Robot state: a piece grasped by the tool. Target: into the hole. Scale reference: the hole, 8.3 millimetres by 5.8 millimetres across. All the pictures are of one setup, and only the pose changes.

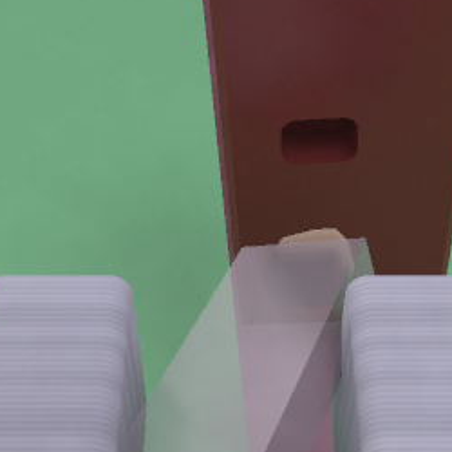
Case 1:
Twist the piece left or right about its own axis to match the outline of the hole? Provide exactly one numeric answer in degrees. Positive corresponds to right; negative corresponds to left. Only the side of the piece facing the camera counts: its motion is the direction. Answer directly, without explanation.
+16
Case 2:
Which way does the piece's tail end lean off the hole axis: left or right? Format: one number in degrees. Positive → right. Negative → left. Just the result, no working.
-19
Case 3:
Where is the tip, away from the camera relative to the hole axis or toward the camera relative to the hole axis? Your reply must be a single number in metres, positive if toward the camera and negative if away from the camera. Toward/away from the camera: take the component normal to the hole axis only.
-0.0050
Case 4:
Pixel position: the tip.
(325, 238)
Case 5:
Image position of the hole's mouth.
(319, 141)
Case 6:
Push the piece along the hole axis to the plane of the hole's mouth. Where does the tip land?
(320, 177)

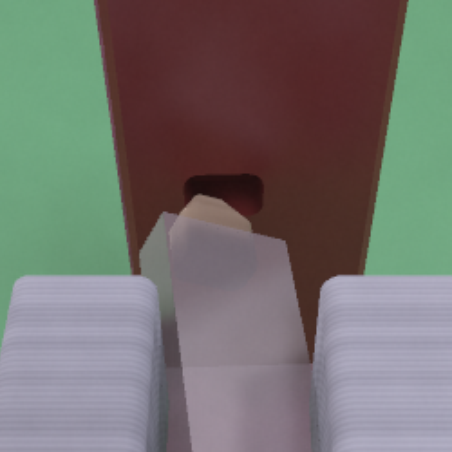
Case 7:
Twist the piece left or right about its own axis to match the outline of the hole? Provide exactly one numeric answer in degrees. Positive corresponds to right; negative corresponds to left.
-26
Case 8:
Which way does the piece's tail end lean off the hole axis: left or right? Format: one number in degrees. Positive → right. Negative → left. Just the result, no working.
+5
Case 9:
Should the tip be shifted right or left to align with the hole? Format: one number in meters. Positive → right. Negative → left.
+0.0018
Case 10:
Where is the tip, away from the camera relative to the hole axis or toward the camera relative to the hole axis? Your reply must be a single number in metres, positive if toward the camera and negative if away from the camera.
+0.0001
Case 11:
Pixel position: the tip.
(206, 204)
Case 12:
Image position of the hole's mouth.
(223, 196)
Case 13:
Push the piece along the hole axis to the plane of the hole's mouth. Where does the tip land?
(206, 195)

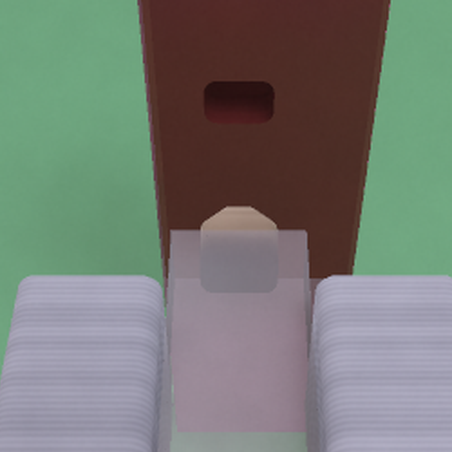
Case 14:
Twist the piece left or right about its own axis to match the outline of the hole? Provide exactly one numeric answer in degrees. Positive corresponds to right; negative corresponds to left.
0
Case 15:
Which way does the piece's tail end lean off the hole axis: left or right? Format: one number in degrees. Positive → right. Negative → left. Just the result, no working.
0
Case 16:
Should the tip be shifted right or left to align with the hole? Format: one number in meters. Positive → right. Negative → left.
0.0000
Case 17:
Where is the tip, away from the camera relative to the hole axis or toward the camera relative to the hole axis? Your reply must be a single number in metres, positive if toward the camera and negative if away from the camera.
0.0000
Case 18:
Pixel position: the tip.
(238, 215)
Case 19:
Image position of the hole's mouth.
(238, 102)
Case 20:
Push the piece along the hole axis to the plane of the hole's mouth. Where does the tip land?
(238, 102)

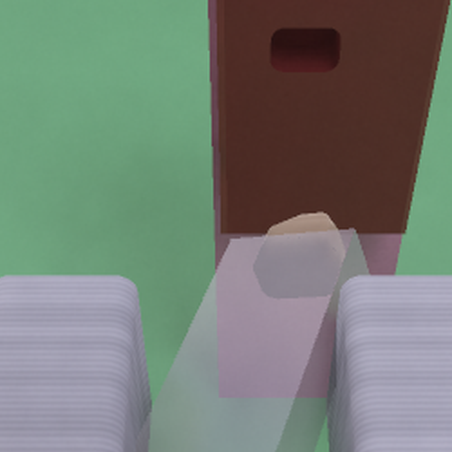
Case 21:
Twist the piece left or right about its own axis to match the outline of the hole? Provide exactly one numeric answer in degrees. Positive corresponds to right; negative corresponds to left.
+21
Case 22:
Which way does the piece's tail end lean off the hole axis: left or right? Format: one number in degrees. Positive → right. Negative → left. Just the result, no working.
-17
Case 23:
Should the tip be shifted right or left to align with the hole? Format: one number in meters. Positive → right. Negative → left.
+0.0003
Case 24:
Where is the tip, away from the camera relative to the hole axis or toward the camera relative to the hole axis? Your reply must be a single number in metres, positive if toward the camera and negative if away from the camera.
-0.0032
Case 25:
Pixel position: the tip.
(314, 222)
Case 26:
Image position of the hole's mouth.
(305, 50)
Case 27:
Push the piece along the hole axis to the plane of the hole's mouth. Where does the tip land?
(304, 74)

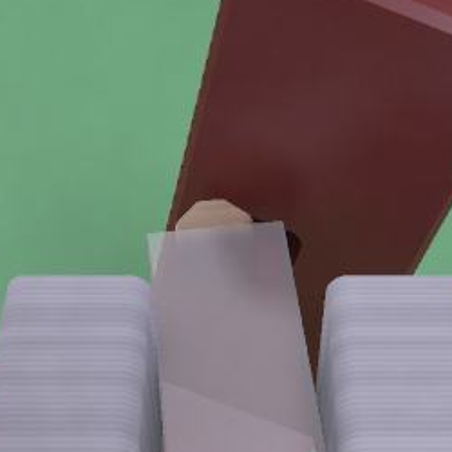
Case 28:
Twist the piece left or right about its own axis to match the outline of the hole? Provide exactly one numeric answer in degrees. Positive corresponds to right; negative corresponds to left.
+14
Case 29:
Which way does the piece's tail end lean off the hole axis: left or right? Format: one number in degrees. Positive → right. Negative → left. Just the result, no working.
+23
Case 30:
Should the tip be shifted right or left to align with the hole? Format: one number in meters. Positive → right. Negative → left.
+0.0063
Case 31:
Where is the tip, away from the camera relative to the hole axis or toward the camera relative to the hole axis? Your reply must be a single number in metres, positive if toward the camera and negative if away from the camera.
+0.0026
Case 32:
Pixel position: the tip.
(211, 208)
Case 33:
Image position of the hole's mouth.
(261, 242)
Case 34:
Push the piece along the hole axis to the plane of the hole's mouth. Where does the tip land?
(214, 201)

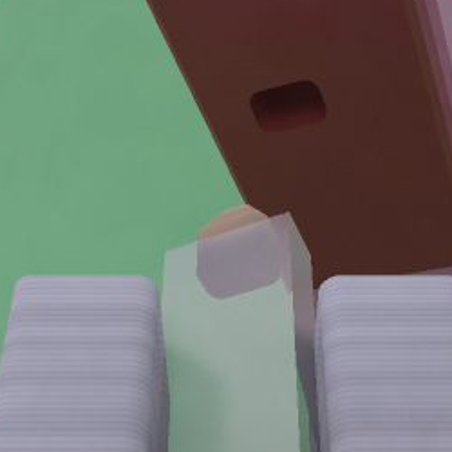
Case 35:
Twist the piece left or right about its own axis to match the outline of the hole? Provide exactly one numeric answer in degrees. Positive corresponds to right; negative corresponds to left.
+2
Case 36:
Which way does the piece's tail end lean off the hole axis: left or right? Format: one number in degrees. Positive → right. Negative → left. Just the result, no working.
+8
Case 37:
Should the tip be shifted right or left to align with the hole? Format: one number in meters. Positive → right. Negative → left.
+0.0032
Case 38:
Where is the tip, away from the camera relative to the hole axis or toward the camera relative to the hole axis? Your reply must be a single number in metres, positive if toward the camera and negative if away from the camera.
-0.0020
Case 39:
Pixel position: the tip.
(238, 215)
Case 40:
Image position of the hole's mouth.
(288, 107)
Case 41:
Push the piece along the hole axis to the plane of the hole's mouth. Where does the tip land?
(258, 116)

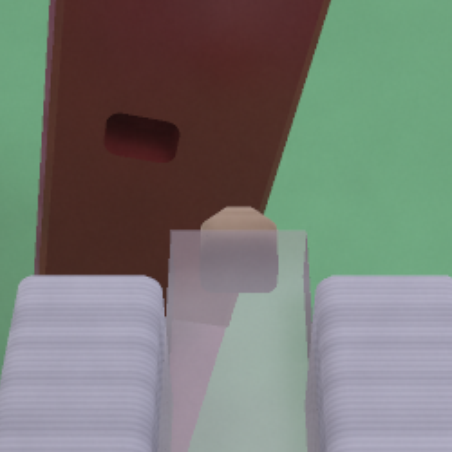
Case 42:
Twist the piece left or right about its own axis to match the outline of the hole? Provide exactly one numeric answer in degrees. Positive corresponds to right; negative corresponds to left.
+12
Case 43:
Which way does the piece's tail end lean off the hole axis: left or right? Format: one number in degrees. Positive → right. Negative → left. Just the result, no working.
0
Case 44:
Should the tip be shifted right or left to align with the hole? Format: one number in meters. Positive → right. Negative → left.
-0.0110
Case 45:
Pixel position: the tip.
(238, 215)
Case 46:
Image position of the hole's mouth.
(141, 138)
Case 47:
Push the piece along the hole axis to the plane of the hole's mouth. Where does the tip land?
(238, 140)

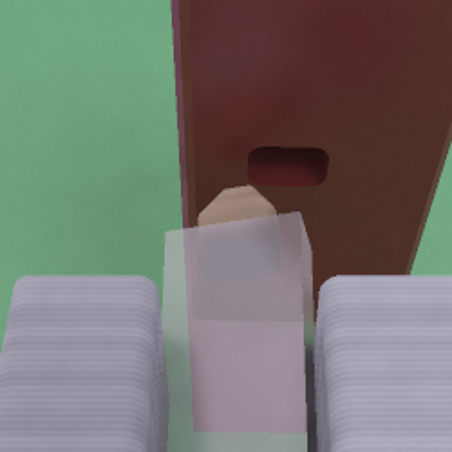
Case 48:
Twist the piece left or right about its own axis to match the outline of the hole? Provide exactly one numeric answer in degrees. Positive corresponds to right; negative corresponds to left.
+15
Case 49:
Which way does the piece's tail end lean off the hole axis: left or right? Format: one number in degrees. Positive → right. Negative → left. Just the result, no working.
0
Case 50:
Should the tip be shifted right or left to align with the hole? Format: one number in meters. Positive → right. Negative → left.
+0.0049
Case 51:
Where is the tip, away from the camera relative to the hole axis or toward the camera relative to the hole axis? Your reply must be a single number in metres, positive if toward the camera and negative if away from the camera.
-0.0006
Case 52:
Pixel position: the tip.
(239, 194)
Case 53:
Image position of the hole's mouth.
(287, 167)
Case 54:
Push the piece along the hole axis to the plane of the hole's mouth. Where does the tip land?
(239, 171)
